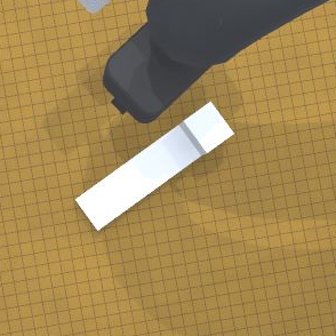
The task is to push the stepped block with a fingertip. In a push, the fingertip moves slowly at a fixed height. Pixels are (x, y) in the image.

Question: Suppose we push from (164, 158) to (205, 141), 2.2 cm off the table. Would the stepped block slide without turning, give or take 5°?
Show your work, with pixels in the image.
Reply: In the image, it goes mostly right.
The center of mass is at (164, 158).
The push's line passes through the center of mass.
Pushing right, through the center of mass, slides it with almost no turn.
Answer: Yes.
